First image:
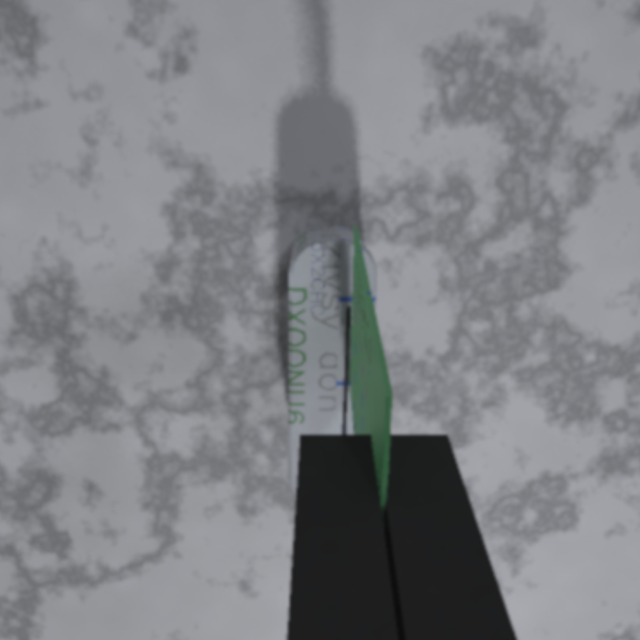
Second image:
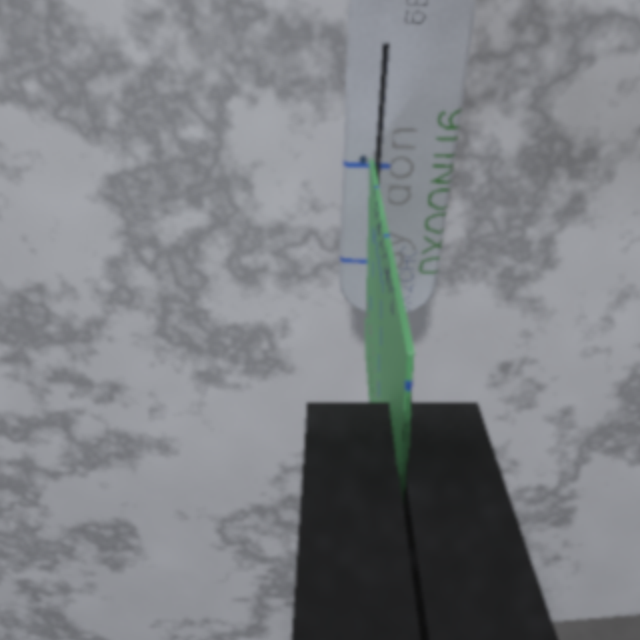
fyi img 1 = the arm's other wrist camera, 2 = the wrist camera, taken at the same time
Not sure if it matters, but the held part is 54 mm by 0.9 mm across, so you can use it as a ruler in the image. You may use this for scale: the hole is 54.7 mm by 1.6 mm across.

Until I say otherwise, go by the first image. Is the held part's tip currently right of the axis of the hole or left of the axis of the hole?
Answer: Right
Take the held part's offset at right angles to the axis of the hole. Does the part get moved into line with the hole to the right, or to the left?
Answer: left
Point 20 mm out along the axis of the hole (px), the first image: [351, 415]
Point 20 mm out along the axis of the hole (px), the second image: [380, 197]
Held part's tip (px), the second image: [368, 261]
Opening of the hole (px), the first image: [345, 387]
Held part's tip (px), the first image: [353, 314]
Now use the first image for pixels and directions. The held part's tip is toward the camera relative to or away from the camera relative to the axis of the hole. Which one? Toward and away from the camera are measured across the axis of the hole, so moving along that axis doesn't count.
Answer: Toward
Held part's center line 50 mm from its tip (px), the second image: [381, 371]
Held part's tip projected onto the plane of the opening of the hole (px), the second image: [368, 250]
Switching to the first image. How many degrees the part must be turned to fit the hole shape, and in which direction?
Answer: 2° clockwise
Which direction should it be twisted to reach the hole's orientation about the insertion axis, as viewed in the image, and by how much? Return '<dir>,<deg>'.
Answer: clockwise,2
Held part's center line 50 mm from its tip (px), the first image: [364, 409]
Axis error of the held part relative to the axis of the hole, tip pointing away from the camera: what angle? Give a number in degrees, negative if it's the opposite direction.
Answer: -8
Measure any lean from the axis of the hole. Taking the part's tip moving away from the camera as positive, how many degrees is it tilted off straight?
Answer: -8°
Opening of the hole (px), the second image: [378, 159]
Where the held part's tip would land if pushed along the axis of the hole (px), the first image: [351, 309]
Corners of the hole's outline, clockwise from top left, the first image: [346, 308], [351, 308], [345, 460], [340, 460]
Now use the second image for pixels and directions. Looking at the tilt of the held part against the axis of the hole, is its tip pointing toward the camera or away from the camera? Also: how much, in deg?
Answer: Away, 9°
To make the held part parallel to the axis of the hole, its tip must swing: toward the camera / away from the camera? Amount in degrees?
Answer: Toward, 9°
